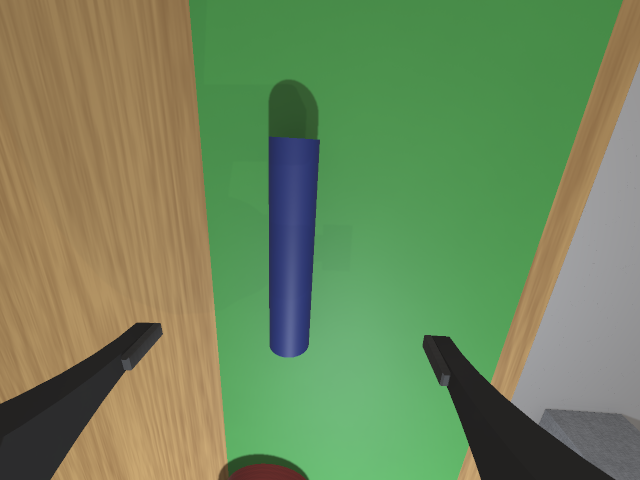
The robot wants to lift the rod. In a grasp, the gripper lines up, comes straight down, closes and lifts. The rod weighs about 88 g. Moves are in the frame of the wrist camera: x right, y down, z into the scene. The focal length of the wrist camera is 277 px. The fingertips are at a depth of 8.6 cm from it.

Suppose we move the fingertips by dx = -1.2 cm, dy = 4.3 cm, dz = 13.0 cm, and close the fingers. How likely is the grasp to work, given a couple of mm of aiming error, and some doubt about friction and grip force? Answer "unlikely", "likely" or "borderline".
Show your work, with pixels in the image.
Open fingertips: (241, 330) and (345, 334)
Their height above the table: 0.5 cm
Way in: clear.
The fingers overlap it by 2.4 cm from their tips.
Width at the pads: 2.8 cm
Once gripped, the pads press on it head-on.
Weight: about 88 g
Center of mass: (291, 254), 7.1 cm horizontally from the middle of where it's gripped
The pads can hold that.
Answer: likely

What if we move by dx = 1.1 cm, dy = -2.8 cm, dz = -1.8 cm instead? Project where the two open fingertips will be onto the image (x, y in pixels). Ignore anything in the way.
(167, 236) and (495, 249)
